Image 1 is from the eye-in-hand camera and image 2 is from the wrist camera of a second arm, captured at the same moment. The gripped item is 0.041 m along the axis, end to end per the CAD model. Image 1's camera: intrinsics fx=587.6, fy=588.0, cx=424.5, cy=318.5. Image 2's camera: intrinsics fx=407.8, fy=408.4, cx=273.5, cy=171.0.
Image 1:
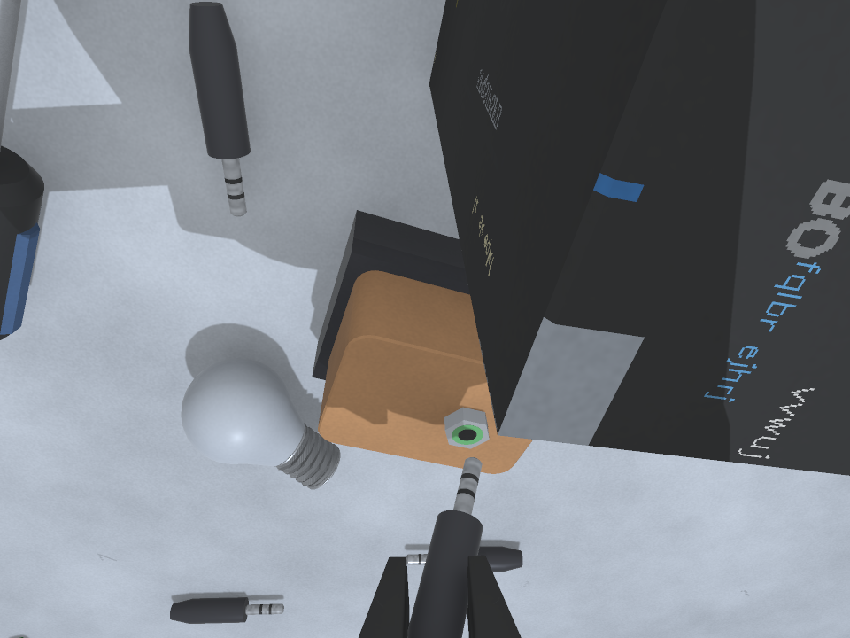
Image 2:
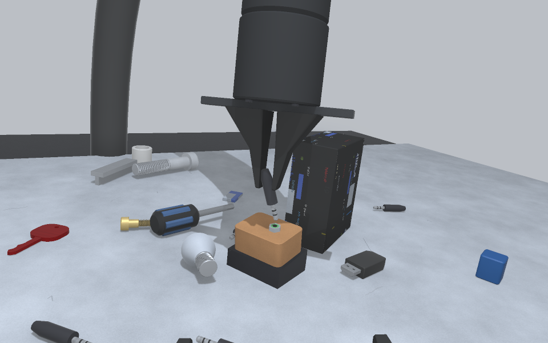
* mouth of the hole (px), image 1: (467, 434)
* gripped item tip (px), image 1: (473, 460)
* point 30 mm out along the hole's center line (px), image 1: (478, 579)
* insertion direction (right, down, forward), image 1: [-0.01, -0.66, 0.75]
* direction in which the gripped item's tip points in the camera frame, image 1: [0.25, -0.64, 0.73]
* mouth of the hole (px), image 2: (274, 225)
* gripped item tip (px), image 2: (276, 219)
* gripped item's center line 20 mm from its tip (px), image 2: (270, 195)
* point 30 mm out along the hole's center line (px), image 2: (276, 190)
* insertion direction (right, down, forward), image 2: [-0.04, 0.93, 0.36]
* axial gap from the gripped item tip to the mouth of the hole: 5.9 mm
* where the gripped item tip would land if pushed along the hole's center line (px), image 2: (275, 226)
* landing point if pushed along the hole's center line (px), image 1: (471, 437)
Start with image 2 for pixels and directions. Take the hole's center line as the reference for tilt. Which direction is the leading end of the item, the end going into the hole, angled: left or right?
right
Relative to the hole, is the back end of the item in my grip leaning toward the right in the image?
No
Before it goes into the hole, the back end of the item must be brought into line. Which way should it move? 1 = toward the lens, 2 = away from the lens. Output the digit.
1
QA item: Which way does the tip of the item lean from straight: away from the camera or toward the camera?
The tip leans 4° toward the camera.
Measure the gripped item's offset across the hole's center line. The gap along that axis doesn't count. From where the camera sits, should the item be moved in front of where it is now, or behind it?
behind
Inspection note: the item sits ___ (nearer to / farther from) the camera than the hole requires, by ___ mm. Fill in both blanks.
Nearer to, 1.0 mm
